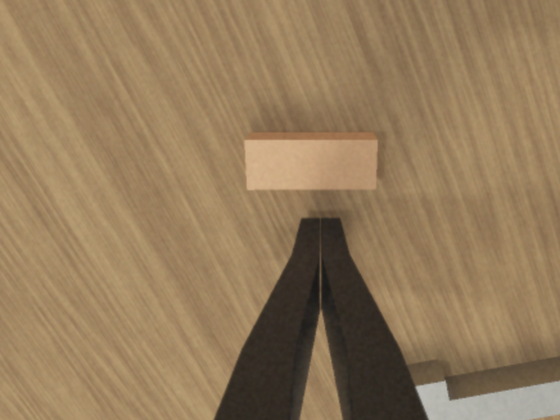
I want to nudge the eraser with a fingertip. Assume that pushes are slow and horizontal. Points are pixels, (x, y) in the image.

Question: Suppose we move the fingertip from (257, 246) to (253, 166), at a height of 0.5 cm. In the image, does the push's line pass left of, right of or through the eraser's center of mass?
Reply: Left of it

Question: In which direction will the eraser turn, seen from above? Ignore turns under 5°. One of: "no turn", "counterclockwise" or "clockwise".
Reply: clockwise
